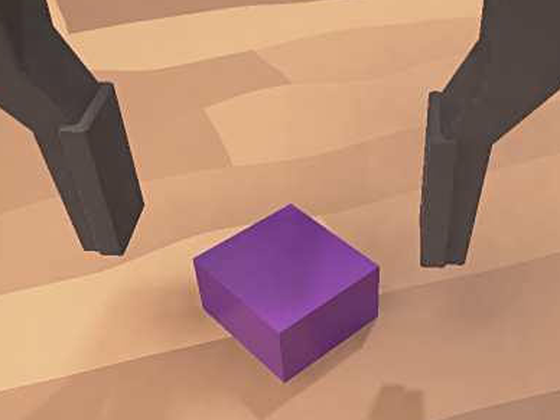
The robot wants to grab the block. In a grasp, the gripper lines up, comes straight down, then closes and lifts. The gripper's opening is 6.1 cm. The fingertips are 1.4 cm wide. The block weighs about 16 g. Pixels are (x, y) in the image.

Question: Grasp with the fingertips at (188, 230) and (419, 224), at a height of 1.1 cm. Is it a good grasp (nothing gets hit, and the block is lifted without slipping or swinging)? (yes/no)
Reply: no
